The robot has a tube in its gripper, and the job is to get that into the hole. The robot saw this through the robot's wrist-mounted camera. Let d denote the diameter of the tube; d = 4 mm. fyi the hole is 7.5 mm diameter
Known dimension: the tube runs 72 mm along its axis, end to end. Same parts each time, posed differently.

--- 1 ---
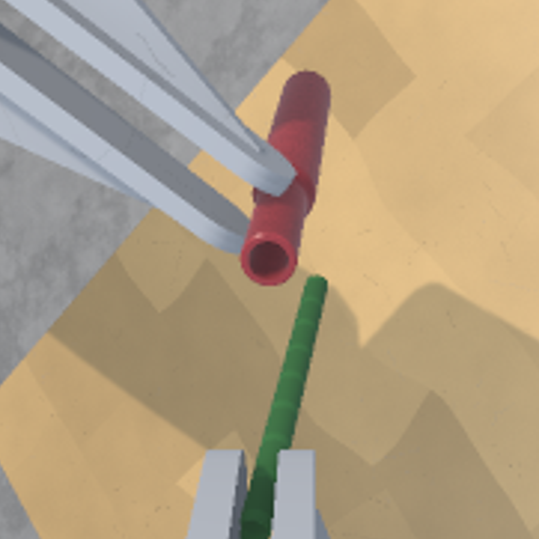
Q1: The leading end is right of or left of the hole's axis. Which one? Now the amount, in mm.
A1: right, 9.2 mm
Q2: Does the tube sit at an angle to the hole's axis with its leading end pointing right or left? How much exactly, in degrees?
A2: right, 3 degrees
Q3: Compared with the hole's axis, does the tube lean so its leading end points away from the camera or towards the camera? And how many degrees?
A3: towards, 1 degree
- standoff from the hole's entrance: 10.2 mm

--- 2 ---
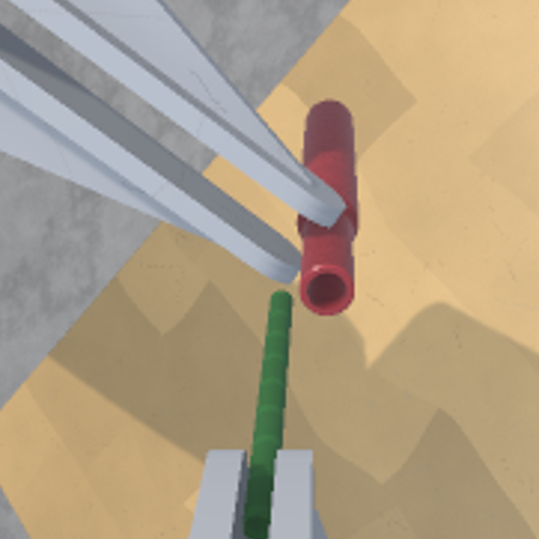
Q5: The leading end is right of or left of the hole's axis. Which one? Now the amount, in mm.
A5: left, 8.2 mm
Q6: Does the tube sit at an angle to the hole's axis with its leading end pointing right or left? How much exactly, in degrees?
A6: 0 degrees
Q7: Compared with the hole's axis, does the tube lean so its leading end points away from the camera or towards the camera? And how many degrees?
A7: away, 2 degrees
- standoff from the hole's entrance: 12.5 mm

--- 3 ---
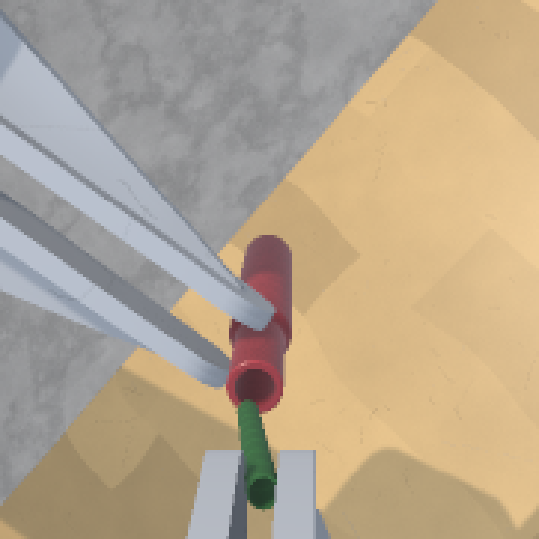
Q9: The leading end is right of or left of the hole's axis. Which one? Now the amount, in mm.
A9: left, 0.8 mm
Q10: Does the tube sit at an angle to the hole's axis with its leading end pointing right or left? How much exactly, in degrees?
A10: left, 2 degrees
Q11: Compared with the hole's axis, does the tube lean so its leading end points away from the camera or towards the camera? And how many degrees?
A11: away, 12 degrees
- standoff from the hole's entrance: 2.8 mm

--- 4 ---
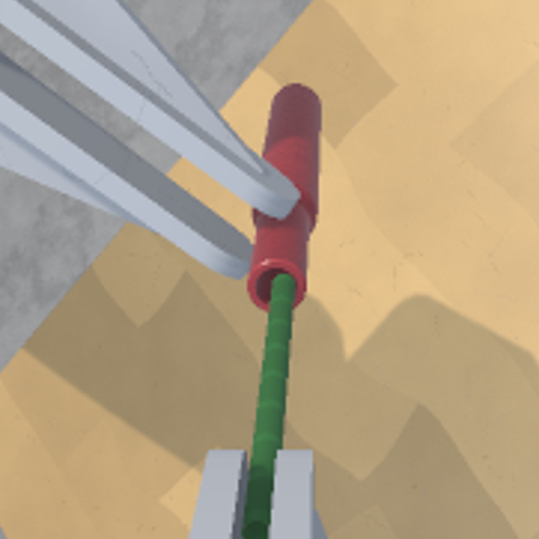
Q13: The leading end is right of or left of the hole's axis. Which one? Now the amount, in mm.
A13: right, 1.2 mm
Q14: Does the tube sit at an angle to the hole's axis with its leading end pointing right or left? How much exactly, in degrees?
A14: 0 degrees
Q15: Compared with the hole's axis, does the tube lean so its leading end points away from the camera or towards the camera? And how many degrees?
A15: 0 degrees
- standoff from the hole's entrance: 0.9 mm

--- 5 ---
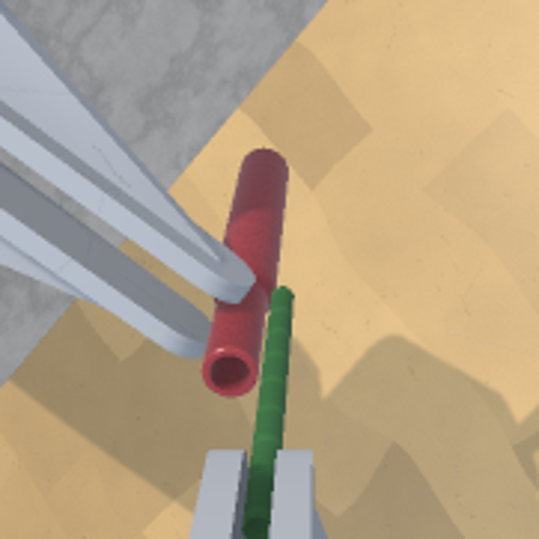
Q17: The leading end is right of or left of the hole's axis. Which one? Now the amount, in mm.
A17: right, 7.5 mm
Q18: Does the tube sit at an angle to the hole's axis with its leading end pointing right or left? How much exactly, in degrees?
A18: 0 degrees
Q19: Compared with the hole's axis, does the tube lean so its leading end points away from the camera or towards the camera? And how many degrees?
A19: away, 2 degrees
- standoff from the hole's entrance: 1.1 mm

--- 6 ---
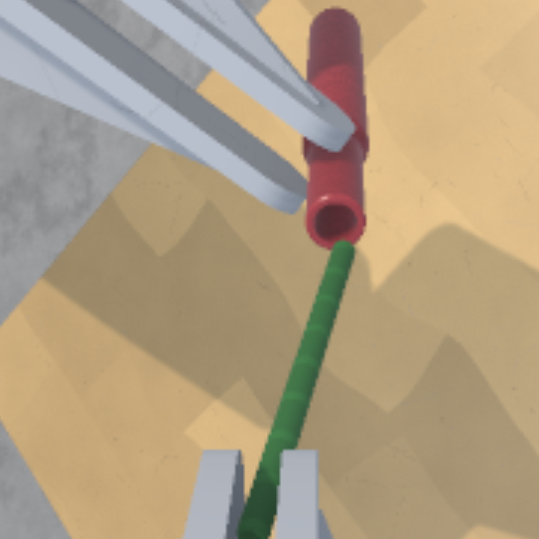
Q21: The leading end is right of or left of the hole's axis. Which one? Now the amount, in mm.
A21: right, 1.4 mm
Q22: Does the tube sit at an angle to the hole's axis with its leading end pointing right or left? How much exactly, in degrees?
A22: right, 9 degrees
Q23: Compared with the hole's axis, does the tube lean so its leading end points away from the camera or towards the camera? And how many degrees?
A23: towards, 3 degrees
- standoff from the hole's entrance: 5.8 mm

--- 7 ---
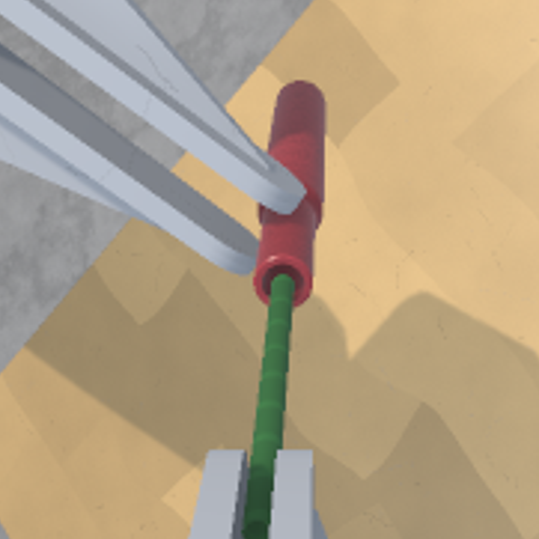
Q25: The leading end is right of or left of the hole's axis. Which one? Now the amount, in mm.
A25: 0.0 mm
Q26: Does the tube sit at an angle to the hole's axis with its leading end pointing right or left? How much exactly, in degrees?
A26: 0 degrees
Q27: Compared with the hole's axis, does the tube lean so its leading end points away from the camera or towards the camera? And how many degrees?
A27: 0 degrees
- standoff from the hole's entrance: 0.5 mm

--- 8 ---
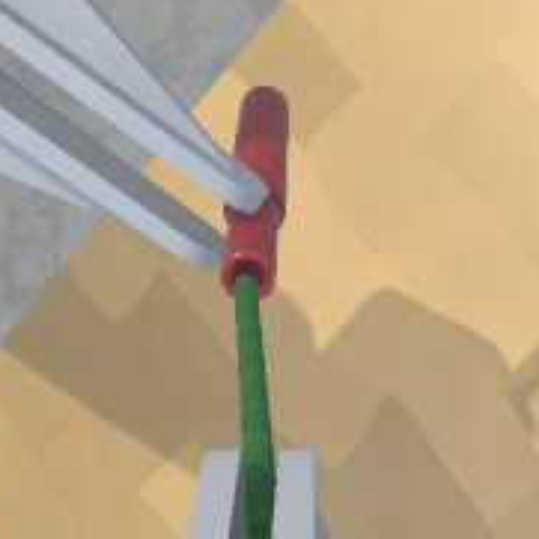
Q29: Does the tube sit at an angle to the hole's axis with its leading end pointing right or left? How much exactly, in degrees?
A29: left, 4 degrees
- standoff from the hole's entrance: 13.7 mm
